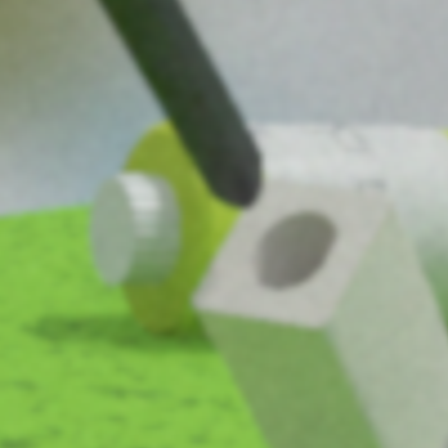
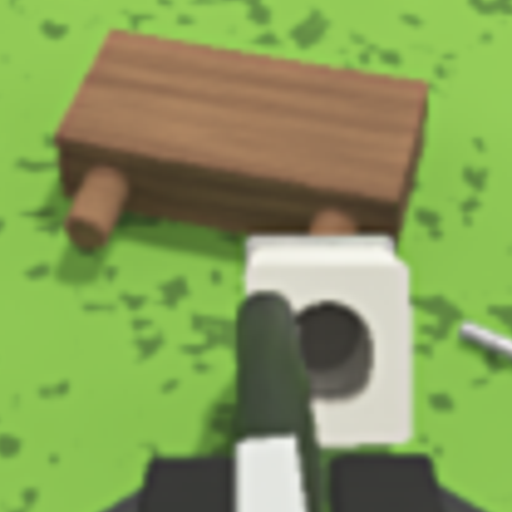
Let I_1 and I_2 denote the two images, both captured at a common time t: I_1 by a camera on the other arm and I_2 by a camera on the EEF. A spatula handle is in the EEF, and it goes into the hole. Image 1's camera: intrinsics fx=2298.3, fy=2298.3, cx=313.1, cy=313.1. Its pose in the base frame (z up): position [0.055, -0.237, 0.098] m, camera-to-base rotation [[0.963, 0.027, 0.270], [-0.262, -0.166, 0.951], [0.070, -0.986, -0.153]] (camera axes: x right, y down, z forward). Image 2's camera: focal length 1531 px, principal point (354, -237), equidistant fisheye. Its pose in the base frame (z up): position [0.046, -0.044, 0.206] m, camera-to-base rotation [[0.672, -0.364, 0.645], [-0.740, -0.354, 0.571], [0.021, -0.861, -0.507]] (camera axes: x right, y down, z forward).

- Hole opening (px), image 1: (292, 250)
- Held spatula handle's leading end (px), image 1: (247, 193)
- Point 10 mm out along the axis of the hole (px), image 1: (266, 194)
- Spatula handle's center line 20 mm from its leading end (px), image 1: (189, 89)
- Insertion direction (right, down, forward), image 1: [0.30, 0.64, 0.71]
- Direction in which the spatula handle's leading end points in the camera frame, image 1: [0.31, 0.56, 0.77]
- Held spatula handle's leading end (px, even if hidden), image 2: (266, 322)
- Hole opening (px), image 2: (328, 355)
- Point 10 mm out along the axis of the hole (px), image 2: (331, 365)
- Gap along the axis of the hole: 4 mm
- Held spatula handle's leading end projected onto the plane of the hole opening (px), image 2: (266, 318)
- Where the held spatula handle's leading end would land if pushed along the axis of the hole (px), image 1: (258, 216)
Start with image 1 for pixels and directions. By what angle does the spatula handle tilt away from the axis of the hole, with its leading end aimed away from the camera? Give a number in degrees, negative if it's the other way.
5
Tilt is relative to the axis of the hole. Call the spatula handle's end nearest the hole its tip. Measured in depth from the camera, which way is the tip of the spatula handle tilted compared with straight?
Away from the camera
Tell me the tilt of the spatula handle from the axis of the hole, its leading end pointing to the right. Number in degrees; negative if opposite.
3
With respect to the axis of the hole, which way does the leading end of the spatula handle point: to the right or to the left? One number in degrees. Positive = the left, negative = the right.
-3
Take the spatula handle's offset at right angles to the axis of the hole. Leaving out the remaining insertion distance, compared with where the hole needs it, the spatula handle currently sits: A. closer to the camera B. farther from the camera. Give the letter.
B
